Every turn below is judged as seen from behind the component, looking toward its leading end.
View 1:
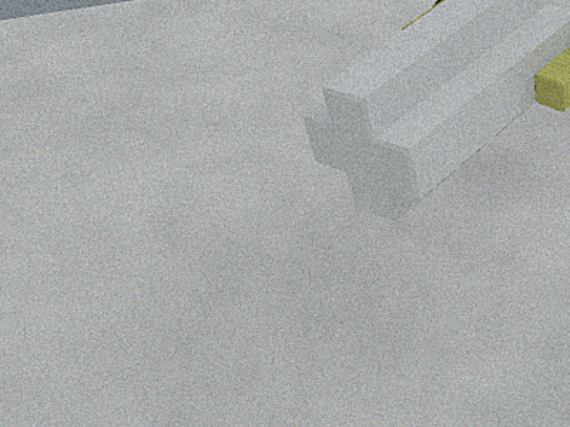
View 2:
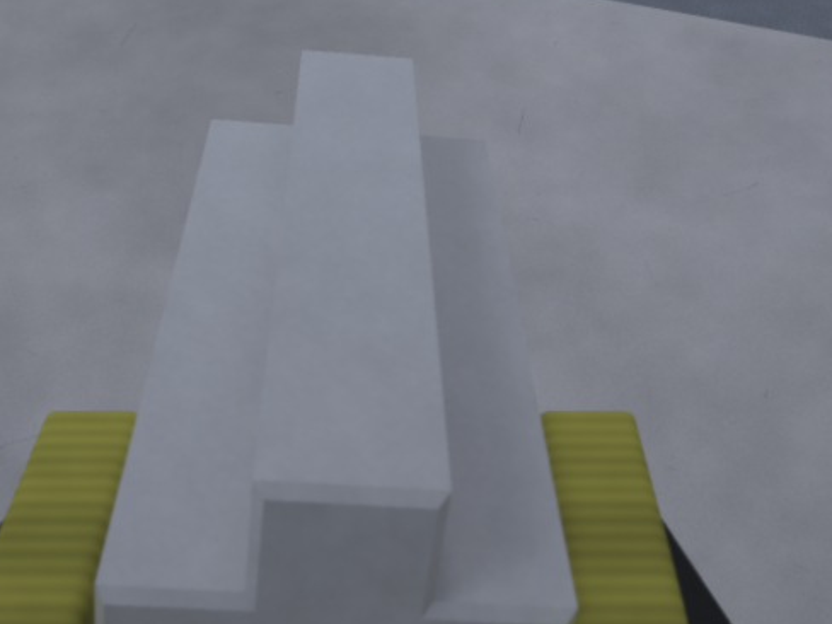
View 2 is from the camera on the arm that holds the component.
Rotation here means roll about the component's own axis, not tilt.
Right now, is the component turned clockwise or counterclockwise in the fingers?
Clockwise
